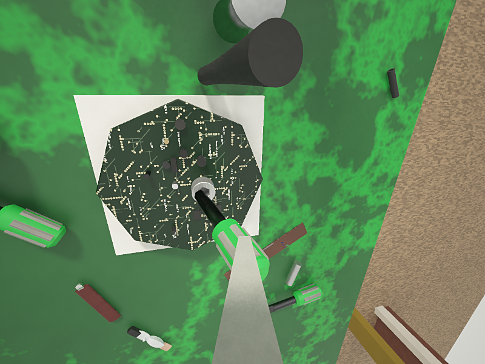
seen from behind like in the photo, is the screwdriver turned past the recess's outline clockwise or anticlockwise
clockwise
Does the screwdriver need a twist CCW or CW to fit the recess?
It needs a 17° twist CCW.
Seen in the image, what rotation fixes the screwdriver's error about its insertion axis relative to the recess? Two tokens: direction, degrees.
anticlockwise 17
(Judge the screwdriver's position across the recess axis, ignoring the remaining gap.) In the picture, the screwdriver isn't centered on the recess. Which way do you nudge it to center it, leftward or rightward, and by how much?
Rightward, 4 mm
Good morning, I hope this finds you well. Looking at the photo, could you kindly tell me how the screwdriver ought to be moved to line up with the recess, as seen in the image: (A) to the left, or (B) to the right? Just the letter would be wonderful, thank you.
B
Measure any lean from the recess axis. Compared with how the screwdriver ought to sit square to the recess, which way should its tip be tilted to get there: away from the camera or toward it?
Away from the camera
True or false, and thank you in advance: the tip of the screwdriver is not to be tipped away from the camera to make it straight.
False
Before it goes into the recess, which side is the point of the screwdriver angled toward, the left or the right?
It's angled toward the left.
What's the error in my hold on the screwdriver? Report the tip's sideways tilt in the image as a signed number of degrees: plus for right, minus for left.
-16°
